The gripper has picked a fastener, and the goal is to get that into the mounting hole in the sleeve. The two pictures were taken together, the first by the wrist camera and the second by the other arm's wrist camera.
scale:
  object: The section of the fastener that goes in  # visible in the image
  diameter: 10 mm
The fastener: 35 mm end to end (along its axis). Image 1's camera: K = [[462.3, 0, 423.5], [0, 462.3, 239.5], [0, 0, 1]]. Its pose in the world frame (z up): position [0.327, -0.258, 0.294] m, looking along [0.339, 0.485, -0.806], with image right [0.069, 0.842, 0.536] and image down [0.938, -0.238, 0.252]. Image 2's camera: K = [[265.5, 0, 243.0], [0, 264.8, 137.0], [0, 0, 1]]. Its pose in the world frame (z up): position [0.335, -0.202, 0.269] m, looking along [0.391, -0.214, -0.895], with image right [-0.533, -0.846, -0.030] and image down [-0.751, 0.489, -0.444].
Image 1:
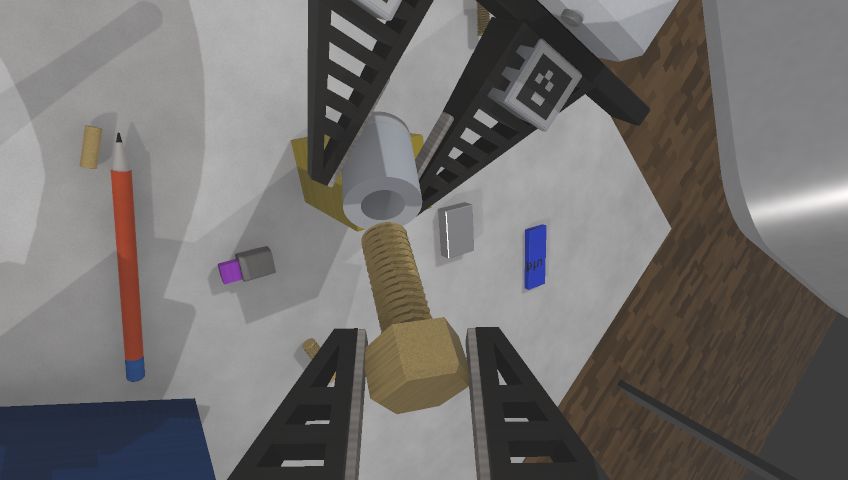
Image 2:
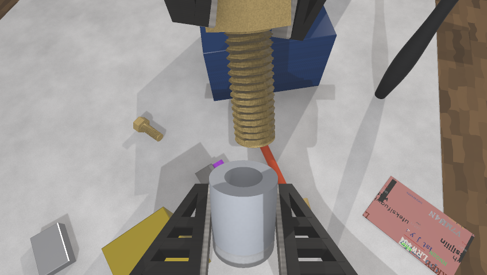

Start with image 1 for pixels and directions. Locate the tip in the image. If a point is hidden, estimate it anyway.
x=383, y=236
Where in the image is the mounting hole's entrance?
x=383, y=205
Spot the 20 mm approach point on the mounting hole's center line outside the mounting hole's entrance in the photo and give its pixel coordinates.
x=391, y=276
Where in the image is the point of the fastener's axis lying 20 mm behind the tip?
x=404, y=317
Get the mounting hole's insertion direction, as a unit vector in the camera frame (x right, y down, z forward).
[-0.14, -0.78, 0.61]
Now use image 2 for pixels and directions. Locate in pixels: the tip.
x=255, y=138
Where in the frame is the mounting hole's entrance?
x=243, y=176
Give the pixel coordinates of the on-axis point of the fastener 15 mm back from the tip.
x=251, y=77
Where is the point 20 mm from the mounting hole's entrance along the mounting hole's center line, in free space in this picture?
x=243, y=104
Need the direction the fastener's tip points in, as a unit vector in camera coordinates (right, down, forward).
[0.08, 0.88, 0.47]
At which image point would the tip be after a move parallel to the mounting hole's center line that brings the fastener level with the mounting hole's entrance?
x=254, y=181
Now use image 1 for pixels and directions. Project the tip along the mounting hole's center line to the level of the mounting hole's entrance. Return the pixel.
x=379, y=194
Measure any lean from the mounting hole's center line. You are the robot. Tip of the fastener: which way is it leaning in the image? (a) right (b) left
b
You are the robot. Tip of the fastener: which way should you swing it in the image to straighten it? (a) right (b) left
a
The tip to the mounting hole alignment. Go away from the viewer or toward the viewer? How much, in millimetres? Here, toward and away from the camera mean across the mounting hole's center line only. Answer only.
3.7 mm away
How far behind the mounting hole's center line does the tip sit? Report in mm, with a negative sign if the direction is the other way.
-3.7
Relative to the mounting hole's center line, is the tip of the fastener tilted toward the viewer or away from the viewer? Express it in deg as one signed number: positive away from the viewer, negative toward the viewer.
1
